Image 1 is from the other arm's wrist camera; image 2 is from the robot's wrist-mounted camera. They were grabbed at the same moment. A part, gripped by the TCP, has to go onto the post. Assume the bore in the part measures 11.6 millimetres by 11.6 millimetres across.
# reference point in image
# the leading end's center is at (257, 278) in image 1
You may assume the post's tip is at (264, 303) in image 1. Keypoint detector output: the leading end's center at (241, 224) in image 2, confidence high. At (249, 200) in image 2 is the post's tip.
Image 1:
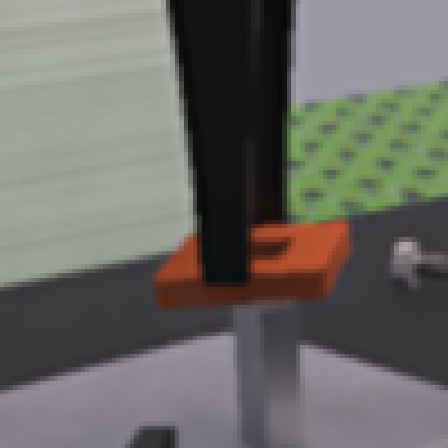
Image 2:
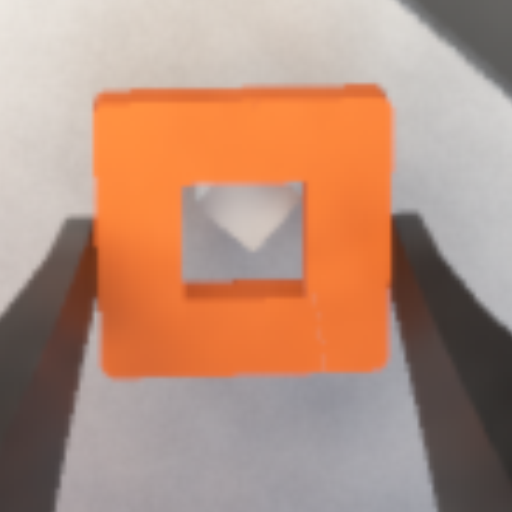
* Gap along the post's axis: 0.40 cm
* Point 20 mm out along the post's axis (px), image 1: (257, 184)
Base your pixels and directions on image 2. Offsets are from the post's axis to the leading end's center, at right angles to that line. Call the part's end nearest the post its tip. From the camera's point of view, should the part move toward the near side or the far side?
Toward the near side.
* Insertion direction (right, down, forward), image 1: [0.04, 0.98, 0.21]
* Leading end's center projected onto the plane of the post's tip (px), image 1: (258, 302)
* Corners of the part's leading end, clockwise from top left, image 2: (93, 89), (386, 83), (381, 349), (102, 357)
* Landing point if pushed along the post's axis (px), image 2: (240, 212)
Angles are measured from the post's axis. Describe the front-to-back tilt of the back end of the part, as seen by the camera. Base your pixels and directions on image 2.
Leaning away from the camera
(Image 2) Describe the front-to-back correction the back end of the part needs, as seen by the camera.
Leaning toward the camera
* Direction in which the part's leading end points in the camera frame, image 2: [-0.05, -0.23, 0.97]
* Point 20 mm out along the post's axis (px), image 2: (253, 265)
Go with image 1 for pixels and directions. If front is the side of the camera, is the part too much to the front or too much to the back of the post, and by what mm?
Too much to the back, 1.1 mm.
